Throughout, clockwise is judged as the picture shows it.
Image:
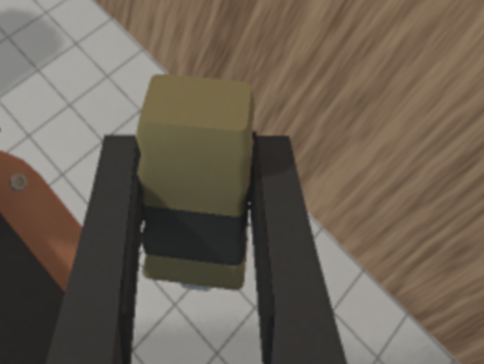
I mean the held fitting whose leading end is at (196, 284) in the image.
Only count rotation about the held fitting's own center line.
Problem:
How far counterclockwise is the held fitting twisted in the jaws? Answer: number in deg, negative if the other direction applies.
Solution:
-8
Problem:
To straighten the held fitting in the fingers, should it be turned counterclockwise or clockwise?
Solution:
Counterclockwise
